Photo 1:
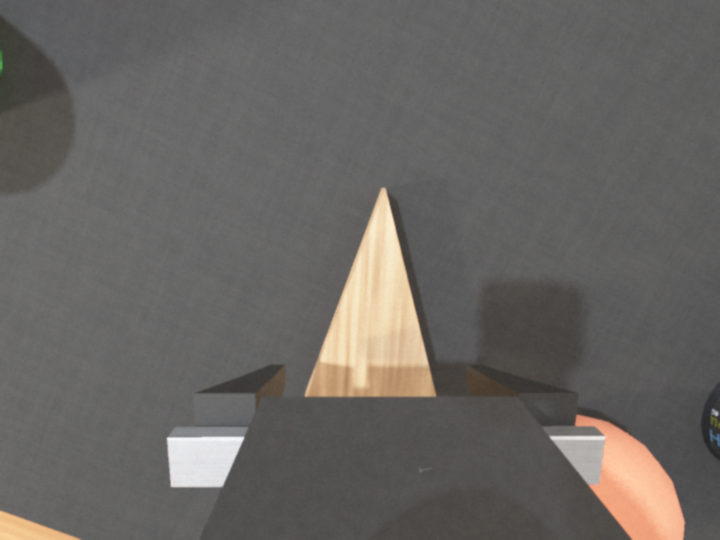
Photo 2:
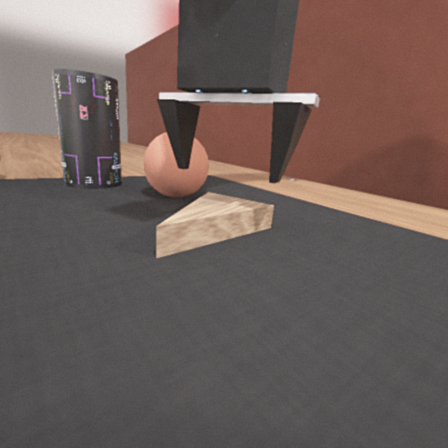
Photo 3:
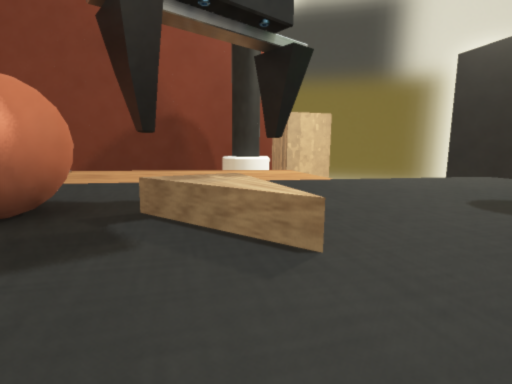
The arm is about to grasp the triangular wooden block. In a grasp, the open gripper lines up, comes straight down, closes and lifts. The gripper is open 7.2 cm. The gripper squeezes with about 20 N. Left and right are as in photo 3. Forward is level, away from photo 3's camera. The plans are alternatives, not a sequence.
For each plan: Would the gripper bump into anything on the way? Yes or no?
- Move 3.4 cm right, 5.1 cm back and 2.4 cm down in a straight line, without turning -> No
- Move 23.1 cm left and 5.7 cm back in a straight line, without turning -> Yes
